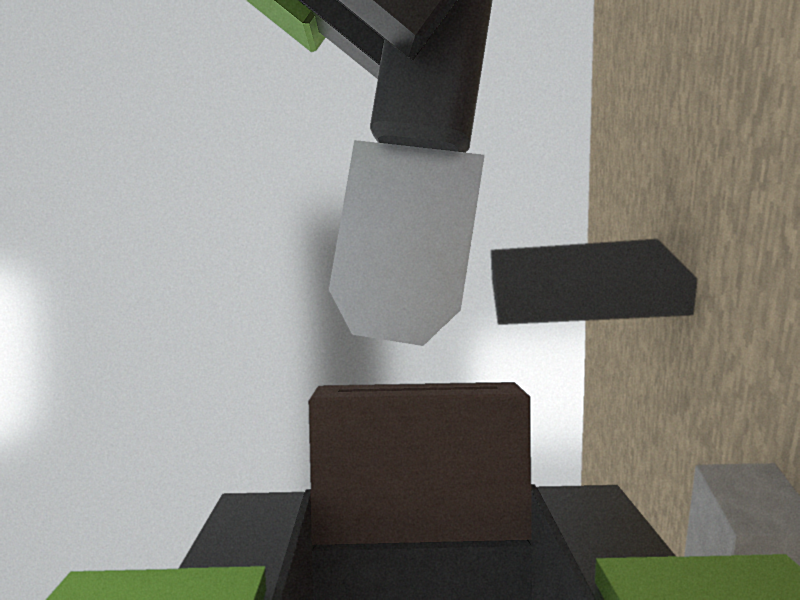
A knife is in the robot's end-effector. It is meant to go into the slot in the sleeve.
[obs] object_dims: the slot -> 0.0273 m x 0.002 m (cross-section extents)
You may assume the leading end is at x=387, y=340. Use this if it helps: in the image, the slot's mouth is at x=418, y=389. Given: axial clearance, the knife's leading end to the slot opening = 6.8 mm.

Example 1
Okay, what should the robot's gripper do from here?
Swing the knife's back end 10° left and 7° to the near side, pivoting on its leading end. Turn it 9° counterclockwise, as seen from its back end. Shift the knife 5 mm right and 14 mm to the near side. Then push it straight in.
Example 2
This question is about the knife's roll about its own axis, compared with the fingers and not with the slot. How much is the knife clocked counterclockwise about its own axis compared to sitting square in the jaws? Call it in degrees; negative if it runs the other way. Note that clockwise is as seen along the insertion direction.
-13
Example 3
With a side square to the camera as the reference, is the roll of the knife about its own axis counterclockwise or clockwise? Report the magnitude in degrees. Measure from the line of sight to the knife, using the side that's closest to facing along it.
9° clockwise
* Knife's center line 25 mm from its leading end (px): x=407, y=215
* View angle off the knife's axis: 90°
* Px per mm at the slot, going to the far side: 1.2
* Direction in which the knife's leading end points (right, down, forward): [-0.16, 0.99, -0.07]
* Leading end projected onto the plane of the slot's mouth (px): x=388, y=374
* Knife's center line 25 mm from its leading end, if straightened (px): x=385, y=211
